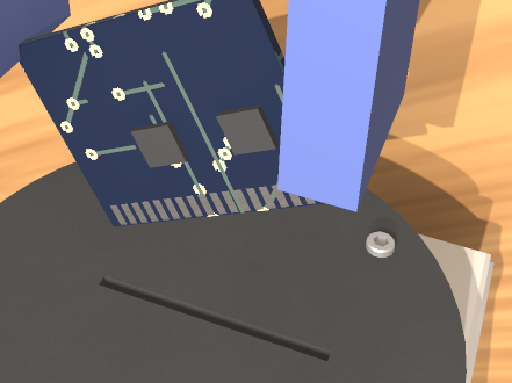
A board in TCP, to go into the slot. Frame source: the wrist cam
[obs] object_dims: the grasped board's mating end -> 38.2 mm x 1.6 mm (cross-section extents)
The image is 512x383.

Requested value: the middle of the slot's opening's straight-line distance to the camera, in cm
13.2 cm
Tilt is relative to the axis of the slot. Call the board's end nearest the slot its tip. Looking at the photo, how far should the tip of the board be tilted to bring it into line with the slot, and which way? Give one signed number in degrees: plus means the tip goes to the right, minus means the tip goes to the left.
-24°
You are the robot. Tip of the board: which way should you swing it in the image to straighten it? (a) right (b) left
b
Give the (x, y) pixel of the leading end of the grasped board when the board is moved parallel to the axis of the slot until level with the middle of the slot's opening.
[219, 312]
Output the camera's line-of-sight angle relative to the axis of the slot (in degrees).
38 deg
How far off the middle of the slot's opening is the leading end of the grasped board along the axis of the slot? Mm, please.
21.8 mm
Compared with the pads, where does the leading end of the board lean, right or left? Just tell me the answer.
Right
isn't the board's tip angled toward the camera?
yes
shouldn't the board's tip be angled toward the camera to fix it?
no
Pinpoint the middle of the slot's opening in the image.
[210, 316]
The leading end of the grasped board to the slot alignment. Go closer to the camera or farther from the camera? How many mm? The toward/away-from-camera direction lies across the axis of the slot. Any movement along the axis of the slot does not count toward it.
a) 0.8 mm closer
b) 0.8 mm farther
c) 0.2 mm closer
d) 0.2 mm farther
a
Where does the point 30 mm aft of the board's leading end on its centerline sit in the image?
[125, 26]
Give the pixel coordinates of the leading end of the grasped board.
[220, 213]
